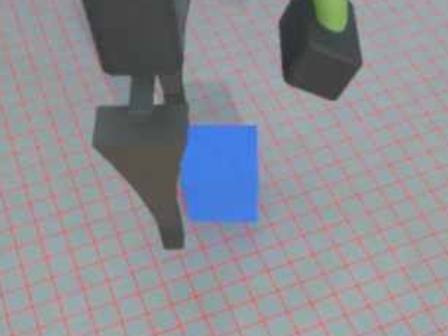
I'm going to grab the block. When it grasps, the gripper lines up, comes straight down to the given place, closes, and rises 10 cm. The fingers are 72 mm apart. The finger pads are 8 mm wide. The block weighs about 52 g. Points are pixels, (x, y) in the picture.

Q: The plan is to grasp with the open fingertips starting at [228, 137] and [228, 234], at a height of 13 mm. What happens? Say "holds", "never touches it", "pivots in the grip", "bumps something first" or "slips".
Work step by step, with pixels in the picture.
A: Way in: clear.
The fingers overlap it by 28 mm from their tips.
Width at the pads: 34 mm
Once gripped, the pads press on it head-on.
Weight: about 52 g
Center of mass: [222, 174], 3 mm horizontally from the middle of where it's gripped
The pads can hold that.
Answer: holds
